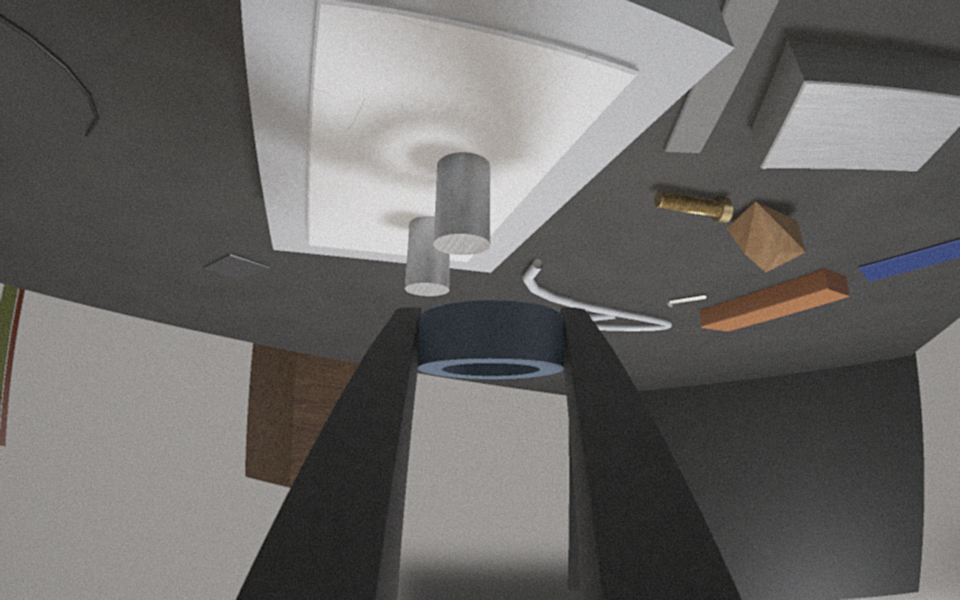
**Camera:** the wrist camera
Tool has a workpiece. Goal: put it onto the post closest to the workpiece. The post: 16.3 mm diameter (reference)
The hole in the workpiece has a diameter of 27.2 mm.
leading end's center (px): (490, 318)
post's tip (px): (461, 245)
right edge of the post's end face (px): (490, 245)
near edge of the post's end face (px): (461, 233)
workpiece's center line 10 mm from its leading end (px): (490, 354)
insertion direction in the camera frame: [0.01, -0.96, 0.27]
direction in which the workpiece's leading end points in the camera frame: [0.01, -0.96, 0.27]
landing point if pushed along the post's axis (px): (490, 250)
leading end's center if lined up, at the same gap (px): (460, 315)
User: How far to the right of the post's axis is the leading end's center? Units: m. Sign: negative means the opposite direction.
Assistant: 0.008
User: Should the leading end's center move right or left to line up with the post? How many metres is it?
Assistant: 0.008 m left
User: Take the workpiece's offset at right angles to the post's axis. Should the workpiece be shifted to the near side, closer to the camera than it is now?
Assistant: Yes
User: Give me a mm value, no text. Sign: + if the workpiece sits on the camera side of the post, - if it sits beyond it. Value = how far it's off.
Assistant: -4
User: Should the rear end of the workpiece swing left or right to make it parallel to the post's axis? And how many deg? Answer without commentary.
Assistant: 0°
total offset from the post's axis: 0.009 m
